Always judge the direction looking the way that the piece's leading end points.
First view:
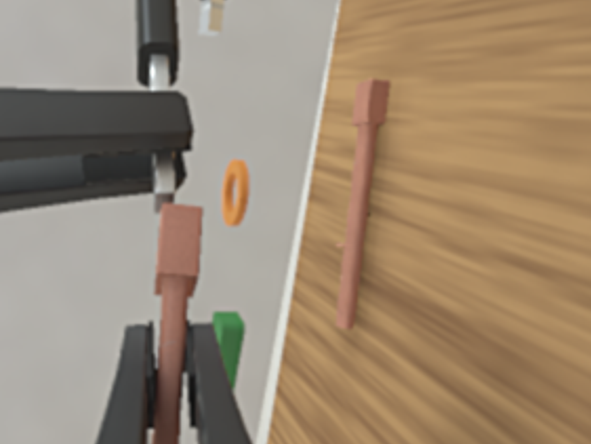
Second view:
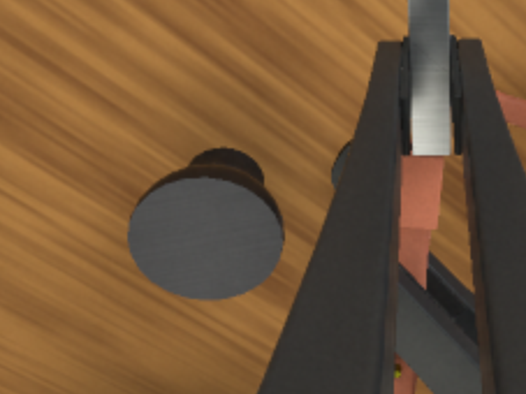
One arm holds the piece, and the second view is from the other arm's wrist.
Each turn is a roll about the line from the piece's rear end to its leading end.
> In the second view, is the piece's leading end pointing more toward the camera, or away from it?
Toward
